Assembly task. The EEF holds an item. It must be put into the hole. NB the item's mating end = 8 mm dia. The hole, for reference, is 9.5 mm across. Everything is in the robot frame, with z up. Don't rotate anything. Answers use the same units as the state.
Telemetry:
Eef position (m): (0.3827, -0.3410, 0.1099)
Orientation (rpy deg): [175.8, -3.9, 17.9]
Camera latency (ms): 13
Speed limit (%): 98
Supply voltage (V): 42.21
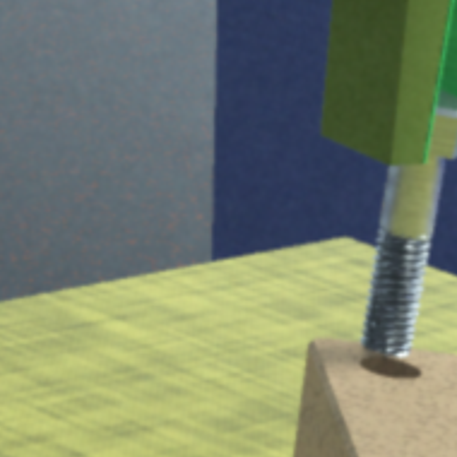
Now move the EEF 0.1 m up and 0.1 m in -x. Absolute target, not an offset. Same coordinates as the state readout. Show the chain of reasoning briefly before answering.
Now at (0.3827, -0.3410, 0.1099)
Move by (-0.1000, 0.0000, 0.1000)
x: 0.3827 - 0.1000 = 0.2827
y: -0.3410 + 0.0000 = -0.3410
z: 0.1099 + 0.1000 = 0.2099
Final answer: (0.2827, -0.3410, 0.2099)
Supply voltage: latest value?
42.21 V
